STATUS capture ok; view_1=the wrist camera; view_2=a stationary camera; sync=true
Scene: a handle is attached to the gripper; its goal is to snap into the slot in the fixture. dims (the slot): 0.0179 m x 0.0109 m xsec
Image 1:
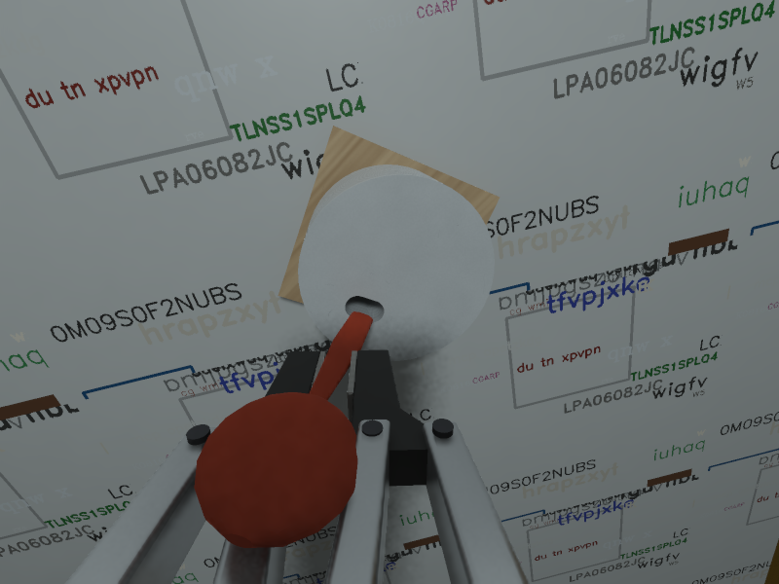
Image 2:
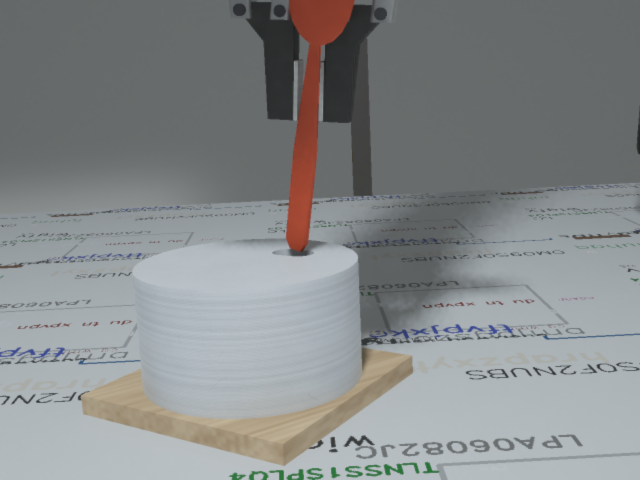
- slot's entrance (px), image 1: [364, 309]
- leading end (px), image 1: [363, 315]
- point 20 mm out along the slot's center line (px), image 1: [367, 331]
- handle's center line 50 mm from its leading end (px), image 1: [342, 353]
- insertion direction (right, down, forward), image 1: [-0.12, -0.39, 0.91]
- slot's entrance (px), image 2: [292, 252]
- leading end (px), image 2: [296, 249]
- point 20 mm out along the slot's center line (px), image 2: [290, 203]
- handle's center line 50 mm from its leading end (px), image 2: [307, 130]
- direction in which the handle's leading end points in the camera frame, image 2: [-0.10, 0.90, 0.43]
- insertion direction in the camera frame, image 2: [0.04, 0.98, 0.20]
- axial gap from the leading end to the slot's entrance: 0.9 mm
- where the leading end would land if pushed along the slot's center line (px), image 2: [296, 251]
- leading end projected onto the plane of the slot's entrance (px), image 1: [363, 314]

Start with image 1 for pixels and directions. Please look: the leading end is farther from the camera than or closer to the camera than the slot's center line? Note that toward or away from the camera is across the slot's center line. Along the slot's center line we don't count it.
farther

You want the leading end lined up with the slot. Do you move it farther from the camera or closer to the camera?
closer

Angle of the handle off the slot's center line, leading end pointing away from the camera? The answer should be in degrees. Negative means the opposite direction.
13.6

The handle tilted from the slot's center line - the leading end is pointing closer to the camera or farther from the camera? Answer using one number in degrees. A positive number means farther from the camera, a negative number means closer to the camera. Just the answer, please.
13.6

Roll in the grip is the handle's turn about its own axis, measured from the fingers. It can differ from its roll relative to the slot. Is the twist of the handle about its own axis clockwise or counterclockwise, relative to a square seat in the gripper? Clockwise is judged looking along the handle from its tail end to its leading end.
clockwise

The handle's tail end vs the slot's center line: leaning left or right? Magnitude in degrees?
left, 9.2°

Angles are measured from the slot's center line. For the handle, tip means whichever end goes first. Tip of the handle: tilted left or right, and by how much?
Right by 9.2°
